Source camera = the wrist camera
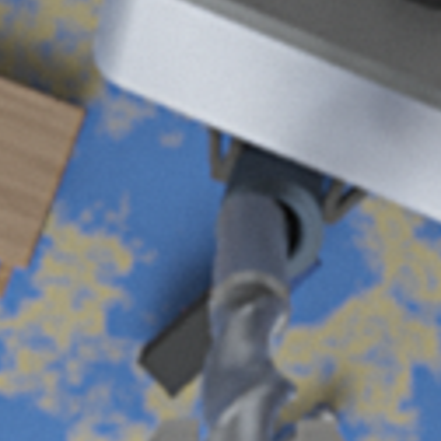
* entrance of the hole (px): [269, 230]
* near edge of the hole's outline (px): [274, 198]
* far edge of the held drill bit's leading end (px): [248, 247]
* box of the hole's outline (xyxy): [236, 198, 303, 262]
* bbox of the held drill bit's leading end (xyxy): [226, 198, 278, 247]
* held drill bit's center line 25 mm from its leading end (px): [251, 263]
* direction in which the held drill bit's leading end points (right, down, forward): [0.00, -0.25, 0.97]
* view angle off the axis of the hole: 18°
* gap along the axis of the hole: 0.4 cm
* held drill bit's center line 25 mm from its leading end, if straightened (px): [243, 269]
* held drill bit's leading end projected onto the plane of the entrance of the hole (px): [253, 217]
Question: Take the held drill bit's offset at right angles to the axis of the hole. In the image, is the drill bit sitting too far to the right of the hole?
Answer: No
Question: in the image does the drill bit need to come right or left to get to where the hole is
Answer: right
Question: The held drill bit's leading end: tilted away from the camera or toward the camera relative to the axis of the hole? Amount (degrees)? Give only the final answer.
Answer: 3° away
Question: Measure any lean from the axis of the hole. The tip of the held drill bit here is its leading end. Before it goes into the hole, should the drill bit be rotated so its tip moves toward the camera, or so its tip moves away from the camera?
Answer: It should be rotated so its tip moves toward the camera.
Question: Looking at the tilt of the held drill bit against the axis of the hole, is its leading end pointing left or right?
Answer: left
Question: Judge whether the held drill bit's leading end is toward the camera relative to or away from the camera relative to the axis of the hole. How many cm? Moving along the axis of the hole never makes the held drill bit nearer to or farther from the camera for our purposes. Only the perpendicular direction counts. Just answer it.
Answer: 0.2 cm toward
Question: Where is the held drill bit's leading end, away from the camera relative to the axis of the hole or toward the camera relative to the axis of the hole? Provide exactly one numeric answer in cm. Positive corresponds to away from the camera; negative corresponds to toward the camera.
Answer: -0.2
